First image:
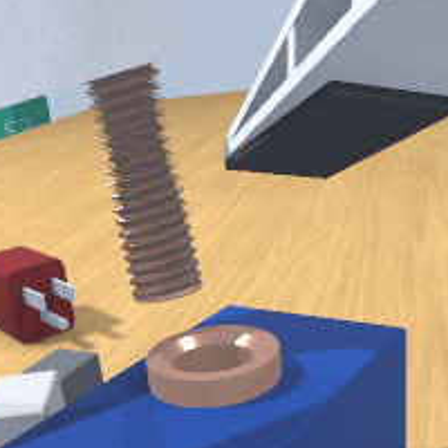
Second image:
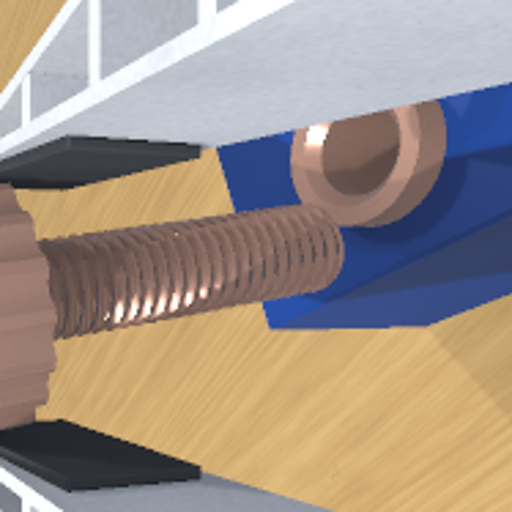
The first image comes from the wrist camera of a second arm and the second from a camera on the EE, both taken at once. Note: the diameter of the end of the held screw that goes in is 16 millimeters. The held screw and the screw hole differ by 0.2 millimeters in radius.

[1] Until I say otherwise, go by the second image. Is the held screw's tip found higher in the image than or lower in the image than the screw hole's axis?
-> lower

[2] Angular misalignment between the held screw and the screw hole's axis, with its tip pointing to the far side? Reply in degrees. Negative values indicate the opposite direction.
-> 2

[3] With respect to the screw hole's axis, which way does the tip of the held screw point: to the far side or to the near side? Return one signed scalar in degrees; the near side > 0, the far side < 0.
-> -2

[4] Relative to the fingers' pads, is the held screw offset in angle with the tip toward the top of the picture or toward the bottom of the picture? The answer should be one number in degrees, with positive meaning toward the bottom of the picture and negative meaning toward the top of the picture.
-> -8
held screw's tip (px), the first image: (168, 293)
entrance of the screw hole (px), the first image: (212, 350)
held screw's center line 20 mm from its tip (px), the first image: (148, 200)
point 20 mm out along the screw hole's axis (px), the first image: (200, 254)
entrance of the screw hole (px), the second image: (349, 149)
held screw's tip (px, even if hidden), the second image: (308, 247)
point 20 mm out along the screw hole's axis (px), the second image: (257, 142)
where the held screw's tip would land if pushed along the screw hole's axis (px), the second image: (343, 248)
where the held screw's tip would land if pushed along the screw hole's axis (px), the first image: (173, 327)
